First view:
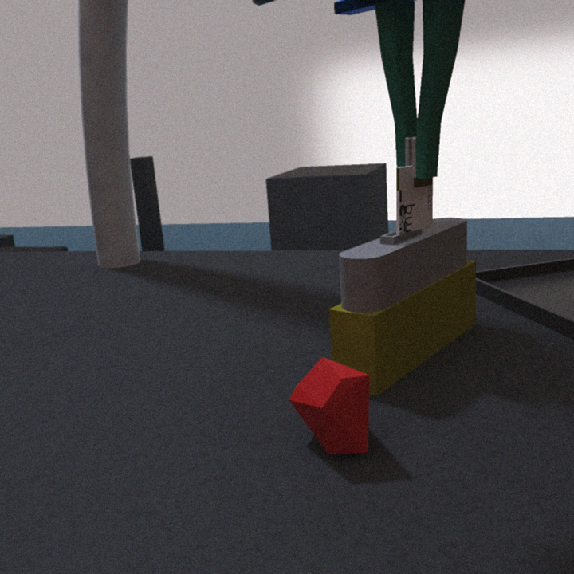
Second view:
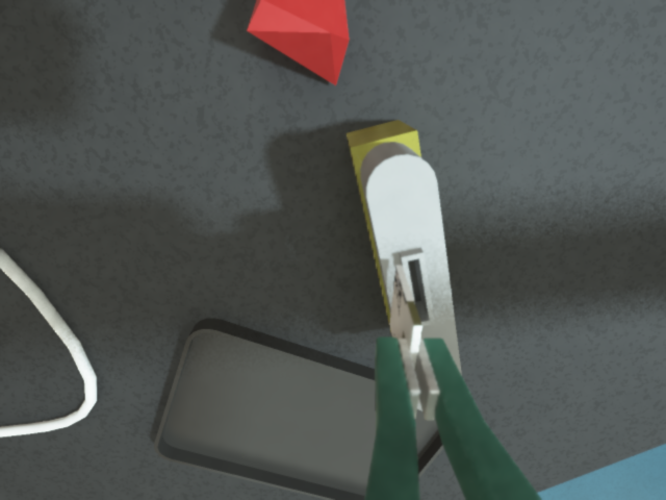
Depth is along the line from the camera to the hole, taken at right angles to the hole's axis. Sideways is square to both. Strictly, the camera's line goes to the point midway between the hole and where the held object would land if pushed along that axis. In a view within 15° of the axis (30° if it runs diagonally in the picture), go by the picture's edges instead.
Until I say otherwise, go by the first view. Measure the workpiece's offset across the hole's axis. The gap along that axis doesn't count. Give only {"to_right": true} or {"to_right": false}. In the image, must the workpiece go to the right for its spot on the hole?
{"to_right": false}
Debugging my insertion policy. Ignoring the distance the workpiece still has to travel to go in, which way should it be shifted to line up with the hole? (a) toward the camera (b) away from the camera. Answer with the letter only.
b
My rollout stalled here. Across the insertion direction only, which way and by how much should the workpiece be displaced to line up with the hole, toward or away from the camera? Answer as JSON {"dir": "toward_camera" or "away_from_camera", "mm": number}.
{"dir": "away_from_camera", "mm": 5}
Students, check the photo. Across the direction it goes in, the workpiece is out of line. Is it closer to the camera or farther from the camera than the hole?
Closer
